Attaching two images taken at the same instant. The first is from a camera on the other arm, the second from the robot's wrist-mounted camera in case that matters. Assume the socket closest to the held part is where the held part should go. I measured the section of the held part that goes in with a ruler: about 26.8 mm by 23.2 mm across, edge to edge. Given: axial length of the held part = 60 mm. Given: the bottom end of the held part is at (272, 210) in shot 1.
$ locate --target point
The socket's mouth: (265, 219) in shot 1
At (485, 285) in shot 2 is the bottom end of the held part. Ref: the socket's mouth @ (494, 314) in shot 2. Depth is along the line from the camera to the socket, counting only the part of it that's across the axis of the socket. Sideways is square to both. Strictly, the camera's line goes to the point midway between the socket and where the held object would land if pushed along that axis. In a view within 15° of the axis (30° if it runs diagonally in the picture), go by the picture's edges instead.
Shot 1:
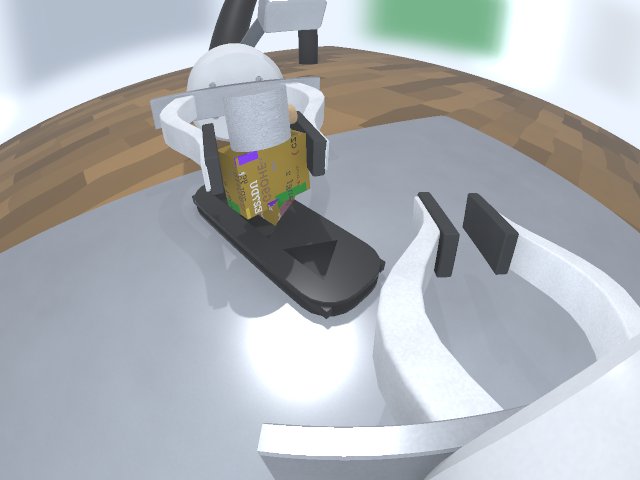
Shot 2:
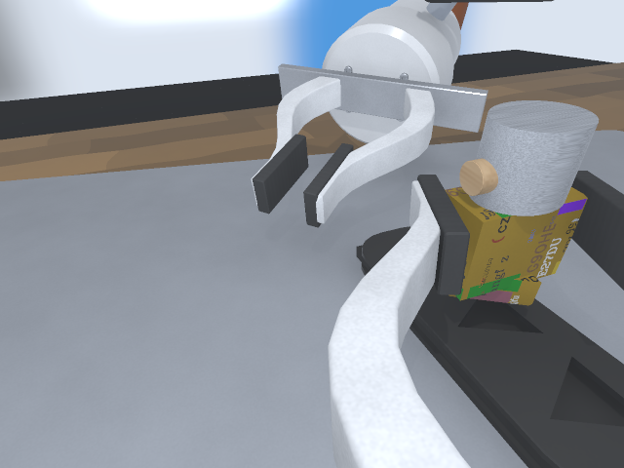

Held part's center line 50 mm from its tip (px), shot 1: (257, 113)
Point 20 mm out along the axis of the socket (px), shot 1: (261, 187)
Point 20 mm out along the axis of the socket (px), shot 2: (506, 267)
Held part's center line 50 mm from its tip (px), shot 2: (529, 152)
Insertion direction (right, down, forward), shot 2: [0.03, 0.85, 0.52]
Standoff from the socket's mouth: 8.7 mm
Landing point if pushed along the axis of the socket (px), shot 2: (480, 305)
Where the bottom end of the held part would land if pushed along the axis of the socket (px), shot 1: (273, 223)
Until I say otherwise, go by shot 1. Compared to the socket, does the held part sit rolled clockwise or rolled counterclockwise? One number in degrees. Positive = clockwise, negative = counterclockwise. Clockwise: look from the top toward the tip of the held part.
2
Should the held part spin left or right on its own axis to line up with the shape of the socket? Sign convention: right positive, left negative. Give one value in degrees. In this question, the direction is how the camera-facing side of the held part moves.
2
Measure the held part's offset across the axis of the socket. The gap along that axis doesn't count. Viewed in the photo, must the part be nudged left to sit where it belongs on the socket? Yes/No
Yes
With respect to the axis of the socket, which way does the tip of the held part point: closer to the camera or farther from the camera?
Closer
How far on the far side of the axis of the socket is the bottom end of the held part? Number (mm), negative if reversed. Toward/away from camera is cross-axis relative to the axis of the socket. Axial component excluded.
-4.1
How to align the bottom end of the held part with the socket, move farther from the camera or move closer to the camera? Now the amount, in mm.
Farther, 4.1 mm
